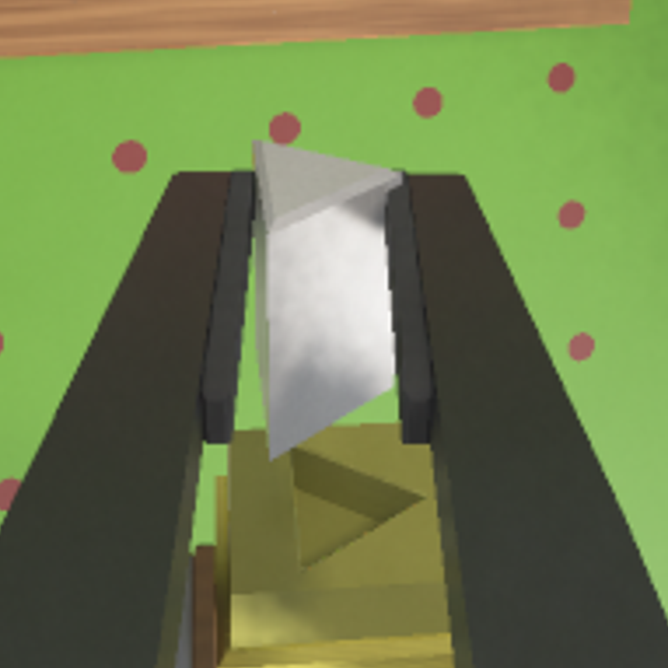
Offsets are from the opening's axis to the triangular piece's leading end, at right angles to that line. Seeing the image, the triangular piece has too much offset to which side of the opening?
The left
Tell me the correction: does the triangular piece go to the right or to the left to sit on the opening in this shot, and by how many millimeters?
To the right, 4.1 millimeters
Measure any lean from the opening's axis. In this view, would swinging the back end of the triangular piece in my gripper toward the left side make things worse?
Yes
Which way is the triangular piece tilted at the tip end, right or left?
Right
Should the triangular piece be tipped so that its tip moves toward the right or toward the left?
Its tip should move toward the left.
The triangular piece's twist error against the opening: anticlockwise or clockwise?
The twist error is anticlockwise.
